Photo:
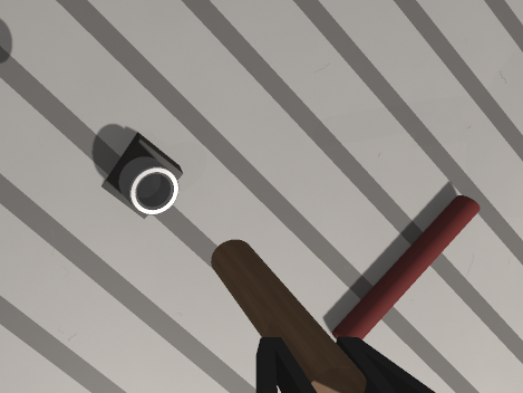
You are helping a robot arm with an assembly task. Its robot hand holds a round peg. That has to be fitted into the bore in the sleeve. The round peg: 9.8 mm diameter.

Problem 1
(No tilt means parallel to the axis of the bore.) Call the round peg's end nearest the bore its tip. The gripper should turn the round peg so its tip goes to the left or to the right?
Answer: So the tip goes to the left.
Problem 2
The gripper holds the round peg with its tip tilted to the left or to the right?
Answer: The tip is tilted to the right.
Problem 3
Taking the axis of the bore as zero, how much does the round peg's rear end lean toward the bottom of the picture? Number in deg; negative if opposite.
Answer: +4
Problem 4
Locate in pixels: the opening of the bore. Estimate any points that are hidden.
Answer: [154, 191]
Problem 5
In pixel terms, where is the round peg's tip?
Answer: [231, 258]
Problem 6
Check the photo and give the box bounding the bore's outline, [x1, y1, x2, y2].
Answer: [137, 174, 171, 207]
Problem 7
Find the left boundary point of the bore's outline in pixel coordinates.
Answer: [137, 191]
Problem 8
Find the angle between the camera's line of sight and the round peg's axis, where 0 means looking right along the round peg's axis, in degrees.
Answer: 36°
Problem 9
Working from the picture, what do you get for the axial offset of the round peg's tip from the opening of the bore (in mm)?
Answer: 50 mm
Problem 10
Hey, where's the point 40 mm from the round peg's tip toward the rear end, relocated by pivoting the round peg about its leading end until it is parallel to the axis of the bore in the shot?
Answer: [338, 354]
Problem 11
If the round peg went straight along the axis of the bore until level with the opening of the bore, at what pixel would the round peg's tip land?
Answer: [157, 191]
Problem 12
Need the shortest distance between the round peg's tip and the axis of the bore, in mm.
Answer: 1 mm
